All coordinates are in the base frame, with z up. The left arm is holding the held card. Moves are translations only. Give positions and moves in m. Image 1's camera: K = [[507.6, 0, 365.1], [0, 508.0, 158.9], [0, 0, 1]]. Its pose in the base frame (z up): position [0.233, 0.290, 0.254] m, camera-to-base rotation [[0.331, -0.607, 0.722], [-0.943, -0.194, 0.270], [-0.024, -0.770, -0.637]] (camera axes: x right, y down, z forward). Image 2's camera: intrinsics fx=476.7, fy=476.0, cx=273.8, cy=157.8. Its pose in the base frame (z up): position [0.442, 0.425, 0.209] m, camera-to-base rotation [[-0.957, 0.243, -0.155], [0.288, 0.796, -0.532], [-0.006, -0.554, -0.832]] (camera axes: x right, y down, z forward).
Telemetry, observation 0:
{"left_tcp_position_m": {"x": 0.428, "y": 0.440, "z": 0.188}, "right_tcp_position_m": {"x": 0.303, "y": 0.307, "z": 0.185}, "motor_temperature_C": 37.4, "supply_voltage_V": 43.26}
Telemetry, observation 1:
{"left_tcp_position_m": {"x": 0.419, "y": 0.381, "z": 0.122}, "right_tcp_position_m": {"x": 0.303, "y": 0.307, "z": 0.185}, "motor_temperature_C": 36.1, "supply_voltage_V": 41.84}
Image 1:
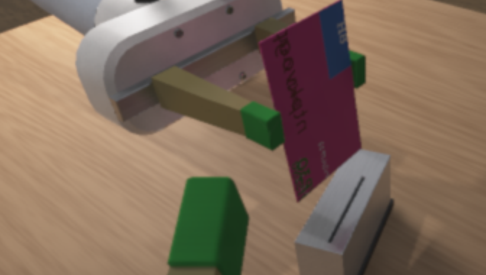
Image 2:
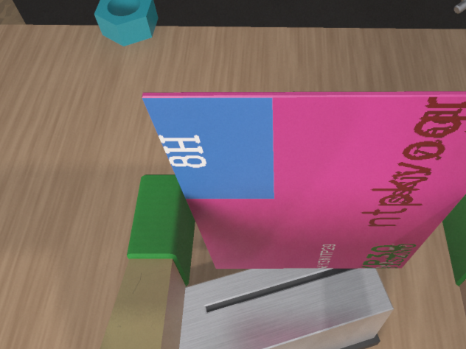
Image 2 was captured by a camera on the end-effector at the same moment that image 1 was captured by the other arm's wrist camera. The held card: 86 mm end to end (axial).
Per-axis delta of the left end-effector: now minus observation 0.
{"x": -0.009, "y": -0.059, "z": -0.066}

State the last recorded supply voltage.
41.84 V

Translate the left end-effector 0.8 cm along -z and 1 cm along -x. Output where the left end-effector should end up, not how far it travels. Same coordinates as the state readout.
{"x": 0.409, "y": 0.381, "z": 0.114}
